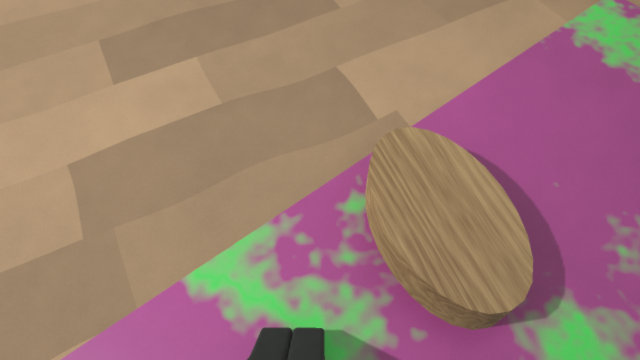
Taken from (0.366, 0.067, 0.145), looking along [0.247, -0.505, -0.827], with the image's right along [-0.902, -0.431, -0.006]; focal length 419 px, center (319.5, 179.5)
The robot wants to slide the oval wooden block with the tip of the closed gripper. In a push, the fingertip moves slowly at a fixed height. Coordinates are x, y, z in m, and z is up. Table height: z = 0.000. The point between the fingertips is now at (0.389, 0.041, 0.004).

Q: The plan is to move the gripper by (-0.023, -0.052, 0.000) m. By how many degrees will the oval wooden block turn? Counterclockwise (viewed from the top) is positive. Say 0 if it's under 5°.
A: 0

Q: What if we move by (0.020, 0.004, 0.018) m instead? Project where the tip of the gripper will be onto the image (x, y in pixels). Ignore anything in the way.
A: (222, 307)
